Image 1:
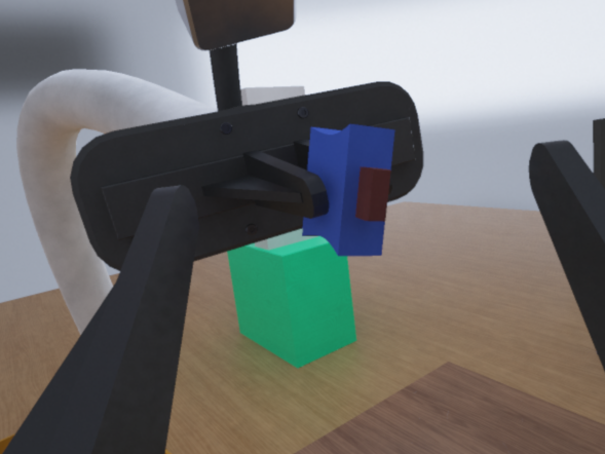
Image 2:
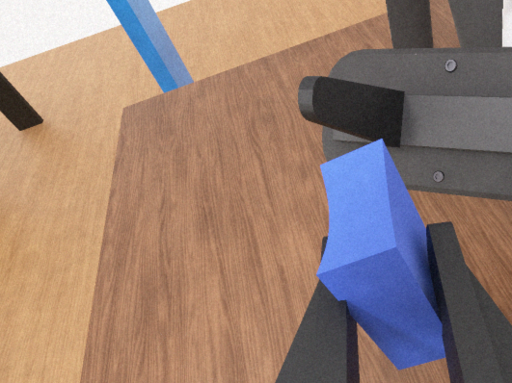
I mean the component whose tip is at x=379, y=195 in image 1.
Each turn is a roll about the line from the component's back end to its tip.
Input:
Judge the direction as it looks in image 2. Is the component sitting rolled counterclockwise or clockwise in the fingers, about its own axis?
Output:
counterclockwise
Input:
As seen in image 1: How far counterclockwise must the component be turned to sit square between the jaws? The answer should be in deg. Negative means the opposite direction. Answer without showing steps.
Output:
18
